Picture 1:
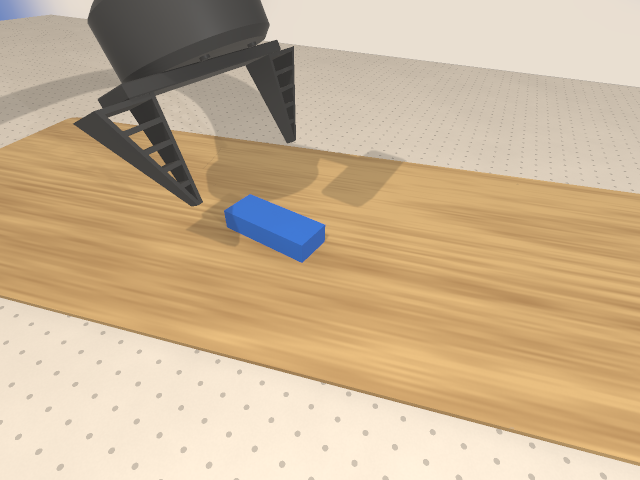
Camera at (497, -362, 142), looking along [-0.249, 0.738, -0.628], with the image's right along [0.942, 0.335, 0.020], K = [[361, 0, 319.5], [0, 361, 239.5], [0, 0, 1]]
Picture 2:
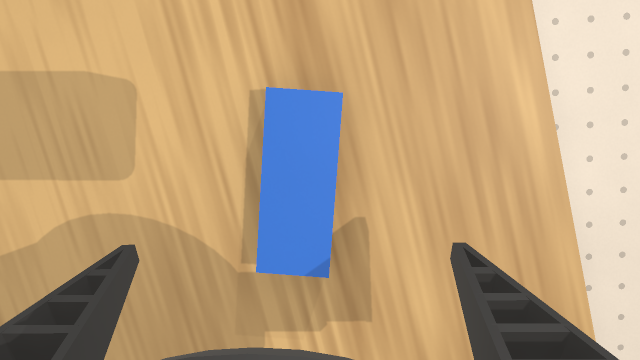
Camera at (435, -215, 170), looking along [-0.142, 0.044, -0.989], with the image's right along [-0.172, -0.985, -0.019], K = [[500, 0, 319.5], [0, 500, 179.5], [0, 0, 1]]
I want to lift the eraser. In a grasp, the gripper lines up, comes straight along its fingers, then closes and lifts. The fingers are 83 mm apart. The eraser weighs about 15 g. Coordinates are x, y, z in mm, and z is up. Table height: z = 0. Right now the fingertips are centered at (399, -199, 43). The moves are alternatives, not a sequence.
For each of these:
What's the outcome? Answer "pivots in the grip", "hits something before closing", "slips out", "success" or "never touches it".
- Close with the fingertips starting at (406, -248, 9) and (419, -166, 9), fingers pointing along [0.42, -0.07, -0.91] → success
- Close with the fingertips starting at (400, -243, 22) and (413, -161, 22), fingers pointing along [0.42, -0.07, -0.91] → never touches it
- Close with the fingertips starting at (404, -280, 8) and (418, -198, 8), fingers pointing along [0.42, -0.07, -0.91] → hits something before closing
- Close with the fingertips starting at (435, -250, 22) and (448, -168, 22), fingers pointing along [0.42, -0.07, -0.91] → never touches it
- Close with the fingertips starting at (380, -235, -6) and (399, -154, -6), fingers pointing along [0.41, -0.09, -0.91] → hits something before closing
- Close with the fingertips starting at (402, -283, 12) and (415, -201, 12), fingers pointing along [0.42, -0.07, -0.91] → hits something before closing
